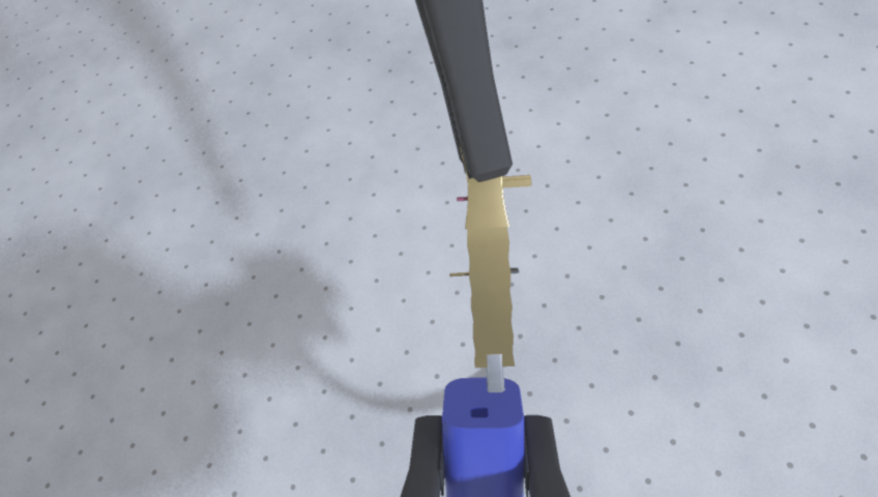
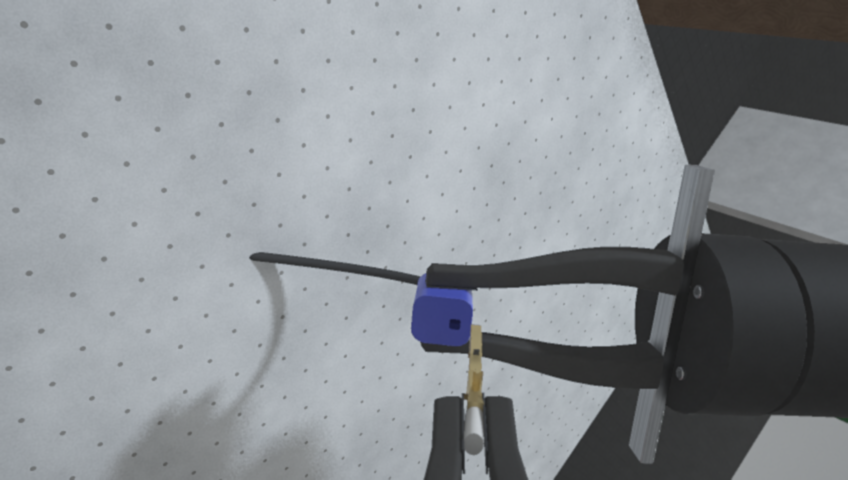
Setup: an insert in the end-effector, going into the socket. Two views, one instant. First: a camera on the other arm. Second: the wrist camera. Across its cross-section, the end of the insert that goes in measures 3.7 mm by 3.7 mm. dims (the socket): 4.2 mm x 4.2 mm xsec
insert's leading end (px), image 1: [495, 388]
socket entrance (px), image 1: [479, 412]
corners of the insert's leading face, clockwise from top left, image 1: [486, 384], [503, 383], [504, 392], [487, 393]
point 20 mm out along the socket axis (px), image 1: [477, 335]
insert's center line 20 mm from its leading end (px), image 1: [491, 302]
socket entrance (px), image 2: [454, 324]
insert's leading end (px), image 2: [475, 329]
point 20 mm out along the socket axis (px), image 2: [454, 348]
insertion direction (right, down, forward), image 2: [0.07, -0.24, 0.97]
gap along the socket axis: 11 mm
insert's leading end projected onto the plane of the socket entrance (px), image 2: [474, 317]
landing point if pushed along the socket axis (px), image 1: [496, 430]

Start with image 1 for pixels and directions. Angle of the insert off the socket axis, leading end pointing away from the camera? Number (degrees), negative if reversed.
-1

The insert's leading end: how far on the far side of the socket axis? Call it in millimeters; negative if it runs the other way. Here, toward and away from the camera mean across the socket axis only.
-7

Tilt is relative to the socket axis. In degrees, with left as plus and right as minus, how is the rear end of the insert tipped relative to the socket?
+2°

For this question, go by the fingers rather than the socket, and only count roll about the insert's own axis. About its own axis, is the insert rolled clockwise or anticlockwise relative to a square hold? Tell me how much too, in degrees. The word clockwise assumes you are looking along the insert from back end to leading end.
clockwise, 7°
